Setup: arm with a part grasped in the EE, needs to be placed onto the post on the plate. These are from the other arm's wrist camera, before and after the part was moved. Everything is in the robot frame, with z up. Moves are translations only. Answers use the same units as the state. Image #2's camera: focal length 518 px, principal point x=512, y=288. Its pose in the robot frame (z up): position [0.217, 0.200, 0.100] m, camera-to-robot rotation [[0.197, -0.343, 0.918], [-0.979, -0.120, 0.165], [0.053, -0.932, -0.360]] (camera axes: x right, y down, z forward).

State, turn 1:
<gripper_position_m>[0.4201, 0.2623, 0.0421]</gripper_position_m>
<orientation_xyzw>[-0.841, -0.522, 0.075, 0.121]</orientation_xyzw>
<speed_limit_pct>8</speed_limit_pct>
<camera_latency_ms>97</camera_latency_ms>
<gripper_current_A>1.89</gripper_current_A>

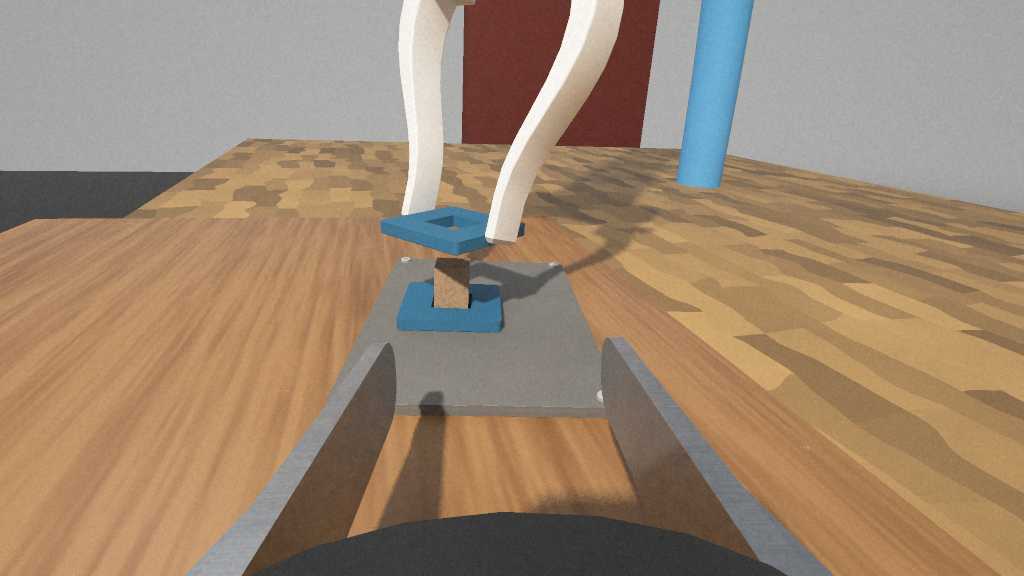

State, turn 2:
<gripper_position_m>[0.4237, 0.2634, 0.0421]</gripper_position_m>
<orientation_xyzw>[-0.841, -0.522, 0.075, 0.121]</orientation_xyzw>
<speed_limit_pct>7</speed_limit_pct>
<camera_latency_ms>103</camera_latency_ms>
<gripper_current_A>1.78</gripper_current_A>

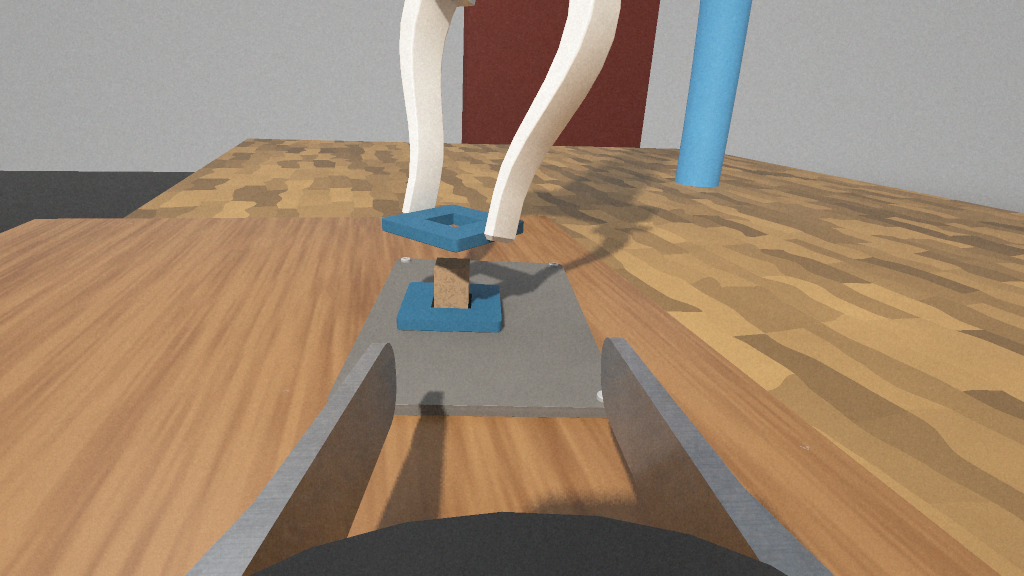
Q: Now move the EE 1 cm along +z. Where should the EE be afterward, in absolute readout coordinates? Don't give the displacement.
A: [0.4237, 0.2634, 0.0521]
